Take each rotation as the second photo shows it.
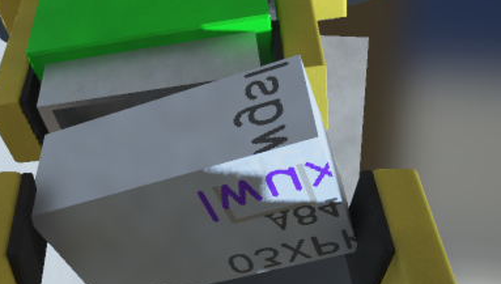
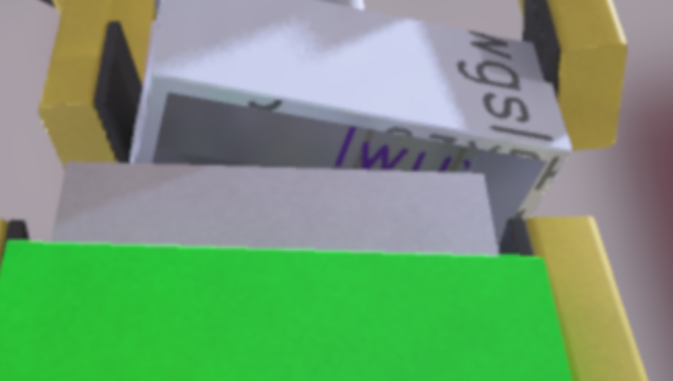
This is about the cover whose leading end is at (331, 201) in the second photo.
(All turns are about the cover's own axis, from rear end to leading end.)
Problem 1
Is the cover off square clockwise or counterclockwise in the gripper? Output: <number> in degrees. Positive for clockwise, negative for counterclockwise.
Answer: 22.6
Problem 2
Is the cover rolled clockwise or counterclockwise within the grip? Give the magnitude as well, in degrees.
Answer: 22.6° clockwise
